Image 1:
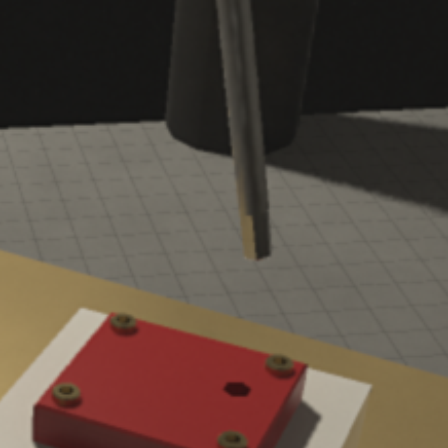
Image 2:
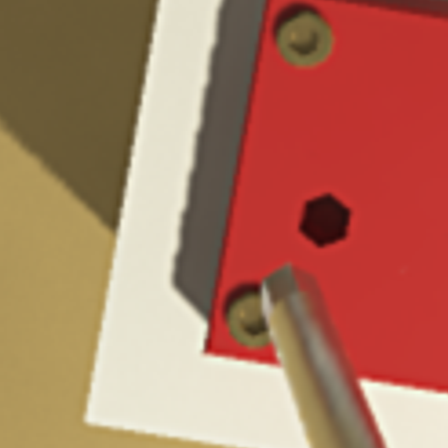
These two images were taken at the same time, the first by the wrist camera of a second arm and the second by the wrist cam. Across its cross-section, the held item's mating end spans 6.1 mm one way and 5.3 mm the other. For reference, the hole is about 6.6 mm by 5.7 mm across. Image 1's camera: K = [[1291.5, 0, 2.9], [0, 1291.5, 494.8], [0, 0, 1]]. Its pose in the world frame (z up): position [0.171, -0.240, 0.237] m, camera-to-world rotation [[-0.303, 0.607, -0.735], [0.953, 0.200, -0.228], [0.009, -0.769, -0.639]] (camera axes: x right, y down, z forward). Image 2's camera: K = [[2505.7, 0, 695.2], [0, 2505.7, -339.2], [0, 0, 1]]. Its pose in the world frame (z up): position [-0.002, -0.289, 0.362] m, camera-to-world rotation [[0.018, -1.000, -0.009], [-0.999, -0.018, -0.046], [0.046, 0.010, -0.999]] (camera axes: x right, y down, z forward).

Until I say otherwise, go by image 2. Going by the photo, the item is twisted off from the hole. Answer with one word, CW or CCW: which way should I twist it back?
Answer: CW
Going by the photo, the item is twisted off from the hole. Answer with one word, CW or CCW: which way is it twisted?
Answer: CCW
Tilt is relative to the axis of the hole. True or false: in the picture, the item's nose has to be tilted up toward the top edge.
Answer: False
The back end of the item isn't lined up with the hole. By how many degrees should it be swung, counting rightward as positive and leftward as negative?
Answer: -13°
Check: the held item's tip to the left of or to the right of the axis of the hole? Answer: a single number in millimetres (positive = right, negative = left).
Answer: 0
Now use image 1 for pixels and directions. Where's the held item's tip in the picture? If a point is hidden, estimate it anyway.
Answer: (258, 255)
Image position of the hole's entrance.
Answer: (237, 389)
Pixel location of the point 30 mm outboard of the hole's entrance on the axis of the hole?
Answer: (255, 270)
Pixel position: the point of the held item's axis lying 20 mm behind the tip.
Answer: (249, 162)
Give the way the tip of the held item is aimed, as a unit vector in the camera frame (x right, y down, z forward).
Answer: [0.19, 0.83, 0.53]
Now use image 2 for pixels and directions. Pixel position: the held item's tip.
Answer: (287, 290)
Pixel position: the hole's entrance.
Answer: (324, 220)
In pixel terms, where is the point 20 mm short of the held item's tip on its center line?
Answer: (313, 356)
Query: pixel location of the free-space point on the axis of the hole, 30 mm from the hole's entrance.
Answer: (295, 288)
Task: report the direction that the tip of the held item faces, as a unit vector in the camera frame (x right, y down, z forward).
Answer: [-0.27, -0.07, 0.96]
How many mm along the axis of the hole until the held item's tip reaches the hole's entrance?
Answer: 34 mm
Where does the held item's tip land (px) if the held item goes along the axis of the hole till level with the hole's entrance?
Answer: (322, 213)
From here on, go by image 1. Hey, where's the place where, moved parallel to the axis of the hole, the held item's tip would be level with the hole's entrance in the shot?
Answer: (237, 391)
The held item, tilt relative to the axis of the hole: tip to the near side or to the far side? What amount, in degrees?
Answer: near side, 4°
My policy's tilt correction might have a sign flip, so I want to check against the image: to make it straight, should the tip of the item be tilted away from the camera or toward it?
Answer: The tip should be tilted away from the camera.
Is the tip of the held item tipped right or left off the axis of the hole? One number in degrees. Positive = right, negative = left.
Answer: 13
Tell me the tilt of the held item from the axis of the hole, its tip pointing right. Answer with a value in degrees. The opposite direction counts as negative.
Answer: 13
